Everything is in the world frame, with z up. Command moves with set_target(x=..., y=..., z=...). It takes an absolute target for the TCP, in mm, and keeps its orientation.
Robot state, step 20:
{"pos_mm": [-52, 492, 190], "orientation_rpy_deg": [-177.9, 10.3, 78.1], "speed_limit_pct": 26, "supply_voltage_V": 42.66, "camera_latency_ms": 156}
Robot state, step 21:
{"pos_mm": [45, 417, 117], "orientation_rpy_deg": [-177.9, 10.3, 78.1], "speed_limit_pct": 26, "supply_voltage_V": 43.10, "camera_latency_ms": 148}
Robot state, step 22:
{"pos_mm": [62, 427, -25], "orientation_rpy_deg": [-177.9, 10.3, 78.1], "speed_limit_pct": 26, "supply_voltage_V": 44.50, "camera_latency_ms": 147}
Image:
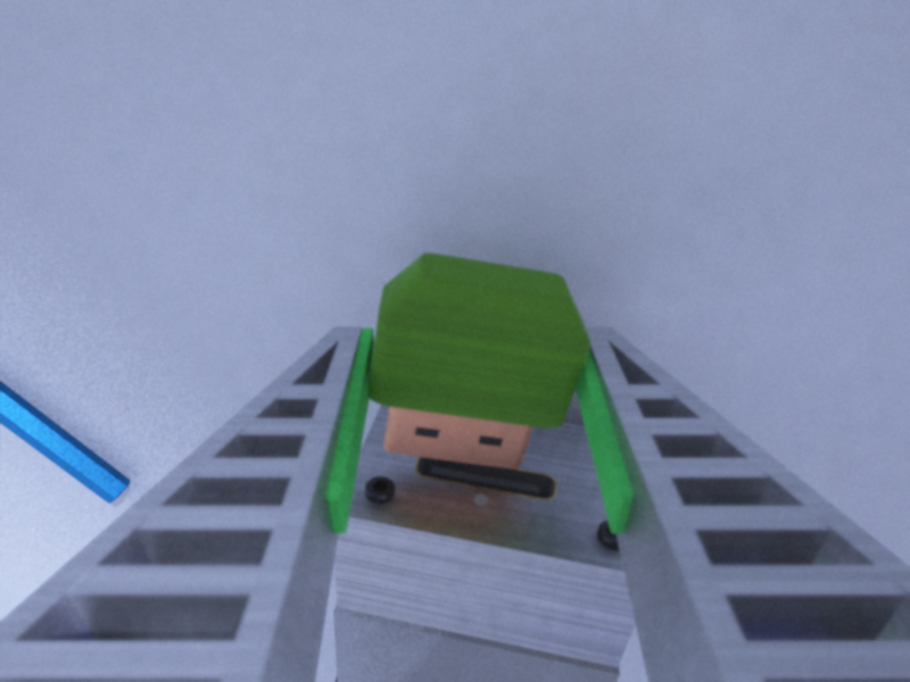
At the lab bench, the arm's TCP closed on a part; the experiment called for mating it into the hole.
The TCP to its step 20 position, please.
set_target(x=-52, y=492, z=190)
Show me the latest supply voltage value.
44.50 V
